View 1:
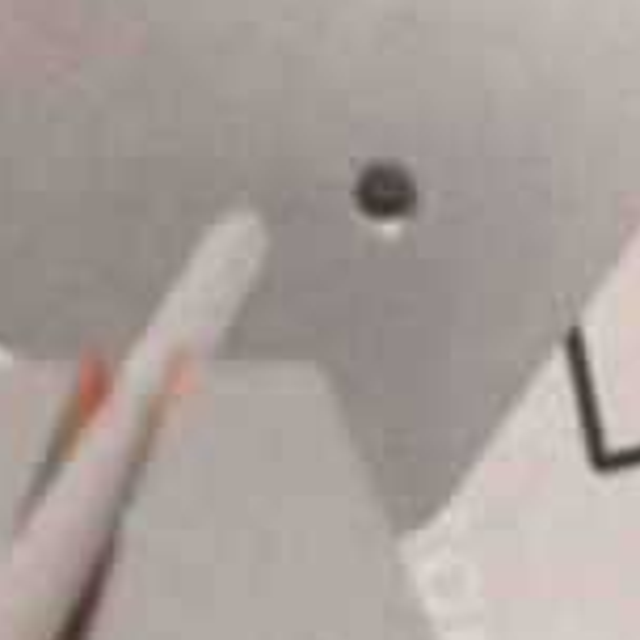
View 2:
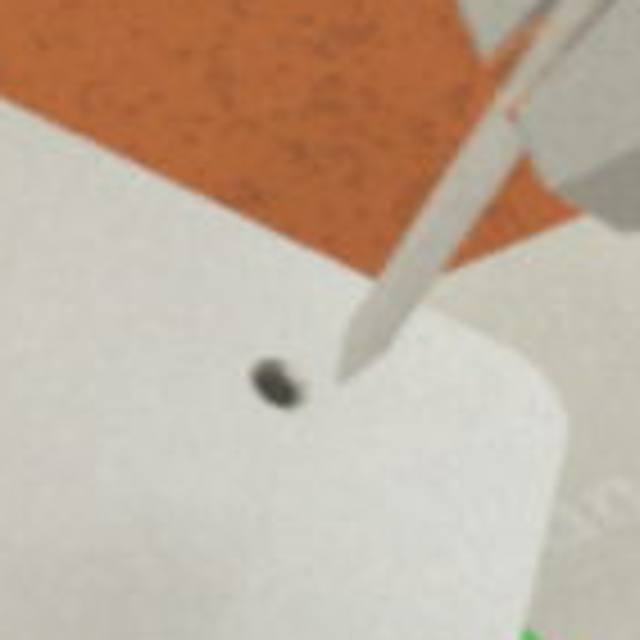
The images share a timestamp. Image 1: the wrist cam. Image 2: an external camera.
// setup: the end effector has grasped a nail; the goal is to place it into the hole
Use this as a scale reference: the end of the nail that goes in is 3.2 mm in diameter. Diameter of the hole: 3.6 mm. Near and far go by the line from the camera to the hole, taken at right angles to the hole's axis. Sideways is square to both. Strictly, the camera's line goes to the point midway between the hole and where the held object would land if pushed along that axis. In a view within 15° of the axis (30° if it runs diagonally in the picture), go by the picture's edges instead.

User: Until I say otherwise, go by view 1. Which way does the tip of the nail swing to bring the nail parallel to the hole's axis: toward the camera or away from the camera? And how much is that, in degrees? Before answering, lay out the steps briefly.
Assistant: Tip at (254, 215)
50 mm back along its center line: (11, 628)
If it were straight, that would be at (11, 628)
The difference has a component of 0.0 px away from the camera
At about 23.94 px/mm, that's 0.0 / 23.94 = 0.0 mm
Its tail end leans asin(0.0 / 50) = 0° that way
Final answer: 0°
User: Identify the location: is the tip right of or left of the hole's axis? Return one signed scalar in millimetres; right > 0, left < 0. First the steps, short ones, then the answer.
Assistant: Tip at (254, 215), hole at (381, 197)
Gap along the axis ≈ 8.2 mm
Pushed straight in, it lands at (278, 174)
Its miss has a component of 103.0 px left
Scale that way ≈ 16.66 px/mm
Offset = 103.0 / 16.66 = 6.2 mm
Final answer: -6.2
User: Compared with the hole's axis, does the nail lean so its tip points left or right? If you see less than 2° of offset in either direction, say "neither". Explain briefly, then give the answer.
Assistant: Tip at (254, 215)
50 mm back along its center line: (11, 628)
If it were straight, that would be at (11, 628)
The difference has a component of 0.0 px left
At about 27.78 px/mm, that's 0.0 / 27.78 = 0.0 mm
Its tail end leans asin(0.0 / 50) = 0° that way
Final answer: neither
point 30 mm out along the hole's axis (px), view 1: (304, 380)
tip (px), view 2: (337, 383)
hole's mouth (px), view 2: (279, 383)
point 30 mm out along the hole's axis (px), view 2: (462, 96)
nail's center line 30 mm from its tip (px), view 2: (538, 80)
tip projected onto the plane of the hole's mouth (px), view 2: (290, 454)
